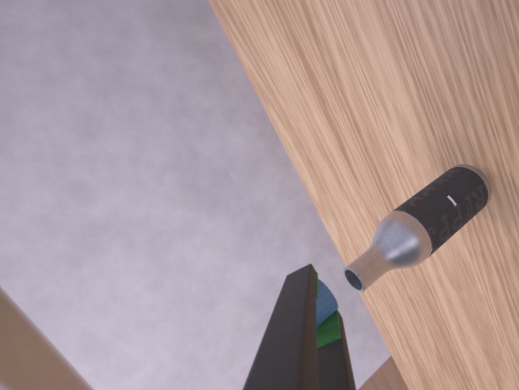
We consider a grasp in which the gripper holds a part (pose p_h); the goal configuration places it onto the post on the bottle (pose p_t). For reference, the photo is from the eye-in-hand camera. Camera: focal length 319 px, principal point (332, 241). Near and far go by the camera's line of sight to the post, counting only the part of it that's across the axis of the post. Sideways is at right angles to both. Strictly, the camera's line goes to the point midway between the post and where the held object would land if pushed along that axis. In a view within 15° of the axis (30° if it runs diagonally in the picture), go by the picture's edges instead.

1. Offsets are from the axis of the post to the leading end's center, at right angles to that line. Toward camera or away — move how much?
11.3 mm toward the camera.

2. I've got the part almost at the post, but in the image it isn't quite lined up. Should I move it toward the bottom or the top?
bottom
